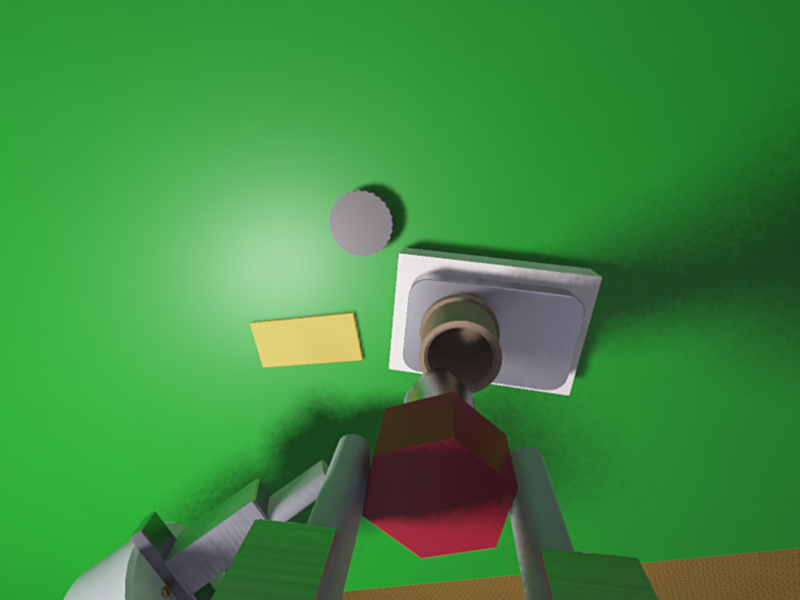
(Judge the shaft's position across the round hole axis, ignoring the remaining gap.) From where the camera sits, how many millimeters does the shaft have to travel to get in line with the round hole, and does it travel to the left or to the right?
9 mm, to the right

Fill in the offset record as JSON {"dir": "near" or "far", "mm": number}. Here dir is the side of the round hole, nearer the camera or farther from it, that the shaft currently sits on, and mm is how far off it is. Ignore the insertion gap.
{"dir": "far", "mm": 11}

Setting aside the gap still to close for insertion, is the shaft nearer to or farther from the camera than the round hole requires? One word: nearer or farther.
farther

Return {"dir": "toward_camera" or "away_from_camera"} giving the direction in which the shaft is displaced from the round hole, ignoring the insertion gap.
{"dir": "away_from_camera"}
